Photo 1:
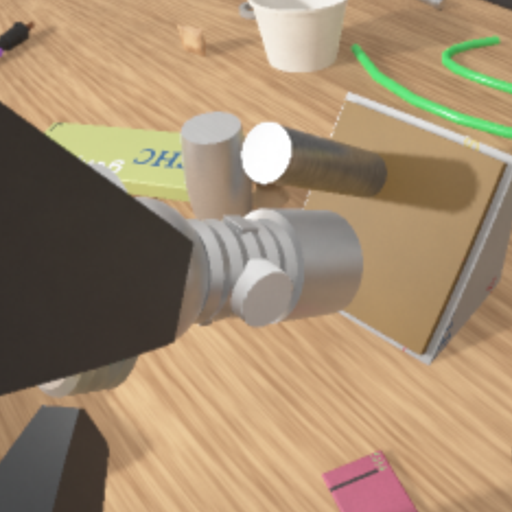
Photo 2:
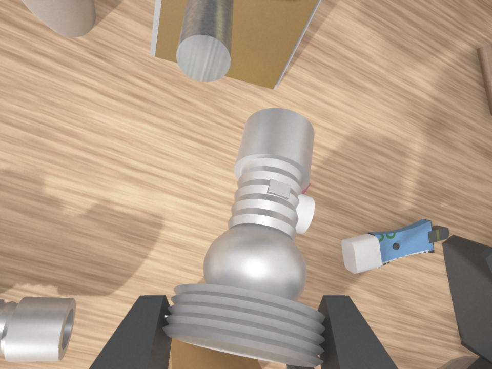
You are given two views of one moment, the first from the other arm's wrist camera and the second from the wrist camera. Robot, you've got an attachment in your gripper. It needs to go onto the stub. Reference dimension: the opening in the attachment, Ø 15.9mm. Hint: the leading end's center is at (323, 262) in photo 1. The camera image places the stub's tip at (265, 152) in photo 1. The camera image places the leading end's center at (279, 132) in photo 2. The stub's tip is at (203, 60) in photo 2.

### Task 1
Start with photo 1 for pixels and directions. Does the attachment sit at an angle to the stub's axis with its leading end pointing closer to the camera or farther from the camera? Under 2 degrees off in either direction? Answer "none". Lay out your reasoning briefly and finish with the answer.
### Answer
If it were straight, the attachment would be seen about 32° from end-on
It's seen about 43° from end-on
Its back end leans 43 - 32 = 11° farther from the camera, so its leading end points closer to the camera
Answer: Closer
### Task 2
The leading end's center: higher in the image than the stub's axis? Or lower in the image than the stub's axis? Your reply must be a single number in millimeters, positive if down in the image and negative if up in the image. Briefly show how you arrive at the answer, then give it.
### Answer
Leading end at (323, 262), stub at (265, 152)
Gap along the axis ≈ 4.4 mm
Pushed straight on, it lands at (333, 262)
Its miss has a component of 101.6 px down in the image
Scale that way ≈ 4.08 px/mm
Offset = 101.6 / 4.08 = 24.9 mm
Answer: 24.9
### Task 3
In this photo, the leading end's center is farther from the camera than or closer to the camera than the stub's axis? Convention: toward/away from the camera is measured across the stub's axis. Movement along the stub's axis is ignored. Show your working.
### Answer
Photo 1: leading end at (323, 262), stub at (265, 152)
Photo 2: leading end at (279, 132), stub at (203, 60)
Let g be the gap along the axis, d the offset away from photo 1's camera, and s the offset downward in photo 1
s ≈ 24.9 mm
In photo 1 it looks -18.3 mm out along the axis: 0.62 g + 0.78 d - 0.1 s = -18.3
In photo 2 it looks 28.4 mm across the axis (right is positive): -0.98 d + 0.19 s = 28.4
Solving: g = 4.9 mm, d = -24.2 mm
Answer: Closer
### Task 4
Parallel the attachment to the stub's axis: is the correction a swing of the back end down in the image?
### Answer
No
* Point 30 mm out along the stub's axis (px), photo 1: (182, 134)
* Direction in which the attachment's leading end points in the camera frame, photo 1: [0.69, 0.01, 0.72]
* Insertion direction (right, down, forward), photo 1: [0.54, 0.06, 0.84]
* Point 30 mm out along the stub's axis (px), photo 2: (194, 137)
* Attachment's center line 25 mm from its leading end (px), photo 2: (268, 195)
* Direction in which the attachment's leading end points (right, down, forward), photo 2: [0.18, -0.84, 0.50]
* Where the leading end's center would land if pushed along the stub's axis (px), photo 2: (278, 123)
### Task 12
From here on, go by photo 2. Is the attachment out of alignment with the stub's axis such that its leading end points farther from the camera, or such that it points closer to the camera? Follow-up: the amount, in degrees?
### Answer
4 degrees closer
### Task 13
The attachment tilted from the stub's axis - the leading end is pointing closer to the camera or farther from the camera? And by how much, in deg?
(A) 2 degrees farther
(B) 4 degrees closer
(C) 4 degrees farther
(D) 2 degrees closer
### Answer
B
